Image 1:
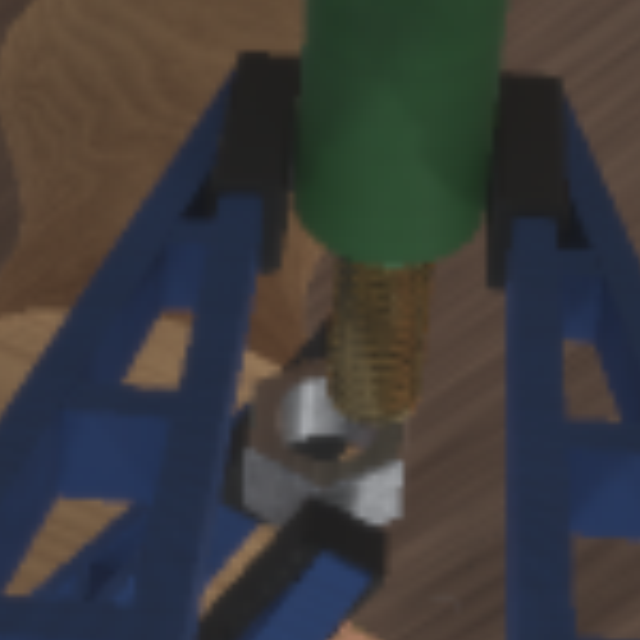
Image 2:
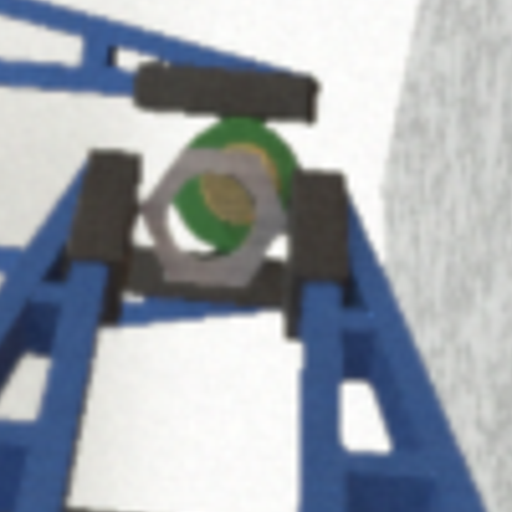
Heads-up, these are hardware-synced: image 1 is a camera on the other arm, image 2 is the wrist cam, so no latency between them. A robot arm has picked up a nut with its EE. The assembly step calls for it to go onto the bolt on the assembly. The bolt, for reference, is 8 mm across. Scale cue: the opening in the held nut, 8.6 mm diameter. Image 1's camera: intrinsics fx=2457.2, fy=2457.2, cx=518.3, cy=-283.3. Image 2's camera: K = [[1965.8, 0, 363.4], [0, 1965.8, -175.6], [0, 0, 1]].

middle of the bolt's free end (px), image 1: (373, 393)
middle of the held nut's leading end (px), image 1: (328, 419)
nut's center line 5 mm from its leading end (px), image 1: (325, 460)
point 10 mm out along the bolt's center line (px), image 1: (365, 479)
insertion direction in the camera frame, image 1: [0.09, -0.86, -0.50]
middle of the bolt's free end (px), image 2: (240, 183)
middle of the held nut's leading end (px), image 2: (210, 215)
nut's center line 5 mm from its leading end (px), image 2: (213, 216)
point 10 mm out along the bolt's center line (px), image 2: (242, 182)
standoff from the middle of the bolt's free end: 0.5 mm
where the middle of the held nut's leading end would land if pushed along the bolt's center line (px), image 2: (210, 215)
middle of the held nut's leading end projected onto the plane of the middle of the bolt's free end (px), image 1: (328, 414)
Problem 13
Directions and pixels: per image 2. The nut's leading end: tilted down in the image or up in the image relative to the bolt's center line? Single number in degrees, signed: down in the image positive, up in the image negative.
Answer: 0
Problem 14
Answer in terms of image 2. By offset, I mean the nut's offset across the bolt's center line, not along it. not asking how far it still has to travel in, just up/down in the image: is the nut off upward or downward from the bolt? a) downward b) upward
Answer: a
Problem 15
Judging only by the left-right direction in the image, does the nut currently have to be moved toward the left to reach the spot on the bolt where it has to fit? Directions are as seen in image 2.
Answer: No
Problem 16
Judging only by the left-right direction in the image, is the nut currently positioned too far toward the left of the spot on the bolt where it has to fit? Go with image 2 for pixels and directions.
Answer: Yes
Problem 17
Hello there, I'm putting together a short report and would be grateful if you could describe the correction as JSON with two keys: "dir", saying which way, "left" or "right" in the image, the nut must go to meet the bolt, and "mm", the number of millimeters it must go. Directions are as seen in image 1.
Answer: {"dir": "right", "mm": 3.5}
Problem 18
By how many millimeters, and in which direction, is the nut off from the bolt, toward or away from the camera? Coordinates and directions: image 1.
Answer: 2.7 mm toward the camera
